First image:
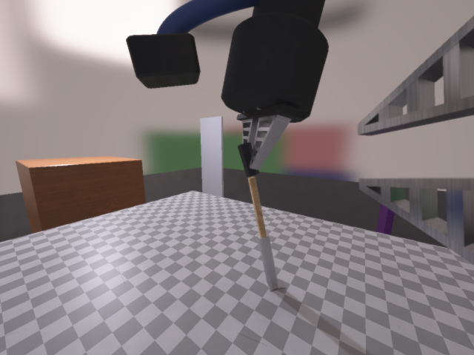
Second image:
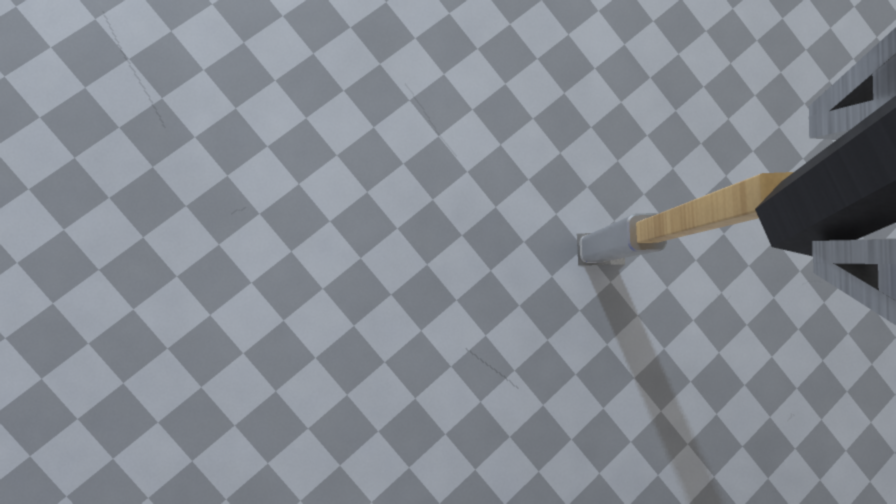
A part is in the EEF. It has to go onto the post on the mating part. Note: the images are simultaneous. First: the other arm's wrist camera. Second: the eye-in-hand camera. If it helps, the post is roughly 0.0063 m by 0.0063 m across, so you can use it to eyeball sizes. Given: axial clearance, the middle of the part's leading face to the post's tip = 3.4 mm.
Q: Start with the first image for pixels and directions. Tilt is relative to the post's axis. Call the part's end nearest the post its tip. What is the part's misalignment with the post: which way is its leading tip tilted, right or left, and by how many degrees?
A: Right, 6 degrees
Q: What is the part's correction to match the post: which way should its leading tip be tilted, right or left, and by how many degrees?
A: Left, 6 degrees
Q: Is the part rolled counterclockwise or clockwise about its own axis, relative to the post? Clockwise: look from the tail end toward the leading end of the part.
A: counterclockwise
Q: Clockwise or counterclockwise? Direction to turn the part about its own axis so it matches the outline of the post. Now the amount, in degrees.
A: 13 degrees clockwise
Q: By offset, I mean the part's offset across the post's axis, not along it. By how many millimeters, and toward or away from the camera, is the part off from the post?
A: 4.8 mm toward the camera.
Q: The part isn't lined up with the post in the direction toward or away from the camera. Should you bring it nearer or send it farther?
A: Farther
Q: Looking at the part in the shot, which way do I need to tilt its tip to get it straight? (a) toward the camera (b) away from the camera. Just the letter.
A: b
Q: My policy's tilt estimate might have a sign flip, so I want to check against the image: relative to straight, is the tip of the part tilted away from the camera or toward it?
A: The tip is tilted toward the camera.
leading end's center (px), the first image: (253, 175)
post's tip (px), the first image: (251, 177)
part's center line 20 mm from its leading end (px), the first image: (247, 156)
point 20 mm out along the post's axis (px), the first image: (247, 158)
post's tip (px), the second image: (779, 191)
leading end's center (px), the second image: (797, 219)
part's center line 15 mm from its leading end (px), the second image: (858, 183)
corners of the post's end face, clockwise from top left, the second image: (759, 173), (797, 171), (800, 209), (762, 210)
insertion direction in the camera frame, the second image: [0.05, 0.06, 1.00]
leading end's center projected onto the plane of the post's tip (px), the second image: (784, 221)
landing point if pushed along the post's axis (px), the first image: (253, 178)
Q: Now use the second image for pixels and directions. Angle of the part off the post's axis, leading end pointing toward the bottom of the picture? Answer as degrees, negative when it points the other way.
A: 12
